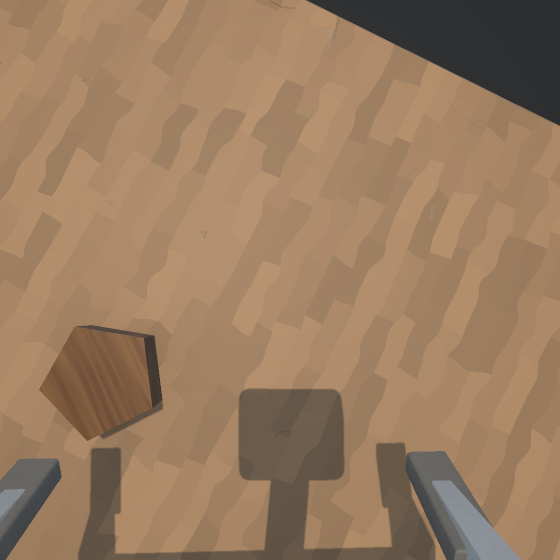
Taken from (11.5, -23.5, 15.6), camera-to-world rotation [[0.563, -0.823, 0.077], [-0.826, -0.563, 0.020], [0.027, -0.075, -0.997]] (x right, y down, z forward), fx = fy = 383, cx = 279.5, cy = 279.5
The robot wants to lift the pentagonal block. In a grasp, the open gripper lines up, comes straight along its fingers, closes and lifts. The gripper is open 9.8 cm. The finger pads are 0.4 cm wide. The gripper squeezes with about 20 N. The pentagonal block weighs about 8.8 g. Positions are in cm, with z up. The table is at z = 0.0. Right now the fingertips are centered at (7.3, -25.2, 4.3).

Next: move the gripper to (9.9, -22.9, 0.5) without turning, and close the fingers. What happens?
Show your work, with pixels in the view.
Open fingertips: (107, 335) and (359, 333)
Their height above the table: 0.5 cm
Way in: a finger hits the pentagonal block at (94, 353).
Answer: A finger hits the pentagonal block on the way in.

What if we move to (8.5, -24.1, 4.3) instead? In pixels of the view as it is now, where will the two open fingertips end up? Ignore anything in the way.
(57, 409) and (398, 404)
